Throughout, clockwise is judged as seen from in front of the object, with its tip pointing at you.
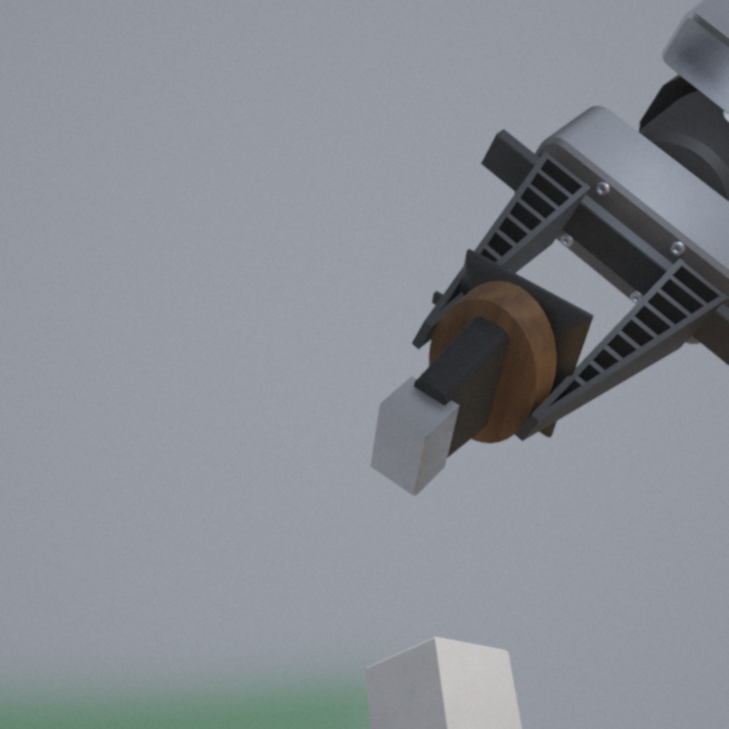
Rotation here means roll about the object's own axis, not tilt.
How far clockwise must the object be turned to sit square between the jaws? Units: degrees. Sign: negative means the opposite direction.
15.0
